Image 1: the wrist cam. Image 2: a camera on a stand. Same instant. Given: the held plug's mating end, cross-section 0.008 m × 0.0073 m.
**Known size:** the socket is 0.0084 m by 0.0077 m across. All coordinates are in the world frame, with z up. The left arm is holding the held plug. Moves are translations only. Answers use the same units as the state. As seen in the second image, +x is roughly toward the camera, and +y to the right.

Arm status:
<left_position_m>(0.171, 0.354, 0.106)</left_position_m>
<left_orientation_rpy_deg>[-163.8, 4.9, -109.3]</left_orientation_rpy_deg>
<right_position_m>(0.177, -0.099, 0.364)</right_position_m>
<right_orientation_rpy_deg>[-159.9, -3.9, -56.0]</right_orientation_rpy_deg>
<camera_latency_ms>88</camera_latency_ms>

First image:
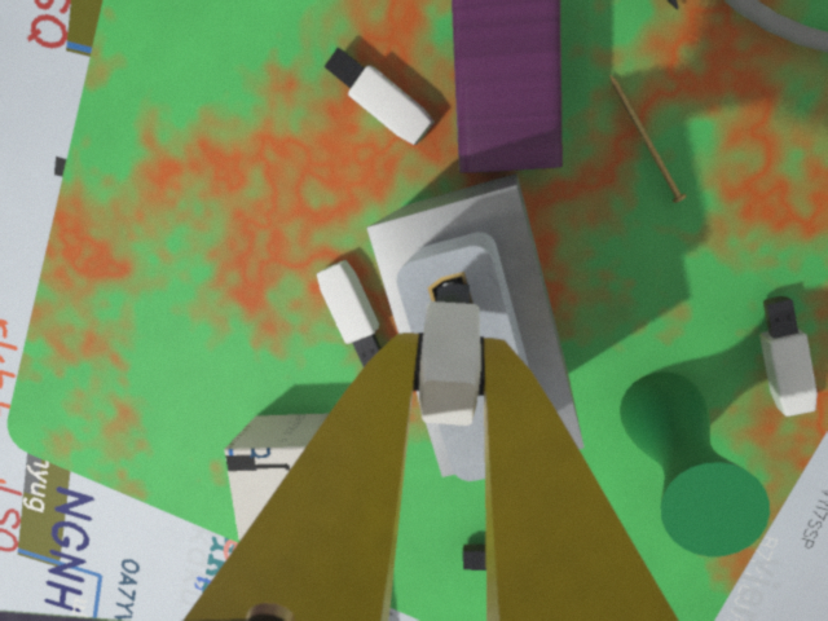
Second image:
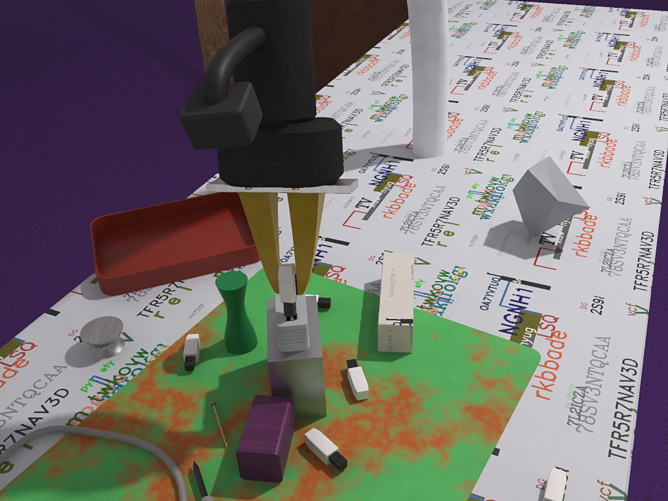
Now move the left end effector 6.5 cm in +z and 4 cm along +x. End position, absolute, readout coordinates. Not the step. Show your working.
Now at (0.171, 0.354, 0.106)
Move by (0.040, 0.000, 0.065)
x: 0.171 + 0.040 = 0.211
y: 0.354 + 0.000 = 0.354
z: 0.106 + 0.065 = 0.171
Answer: (0.211, 0.354, 0.171)

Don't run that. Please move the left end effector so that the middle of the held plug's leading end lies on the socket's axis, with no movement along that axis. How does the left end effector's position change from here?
(0.000, 0.001, 0.000)

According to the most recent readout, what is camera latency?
88 ms
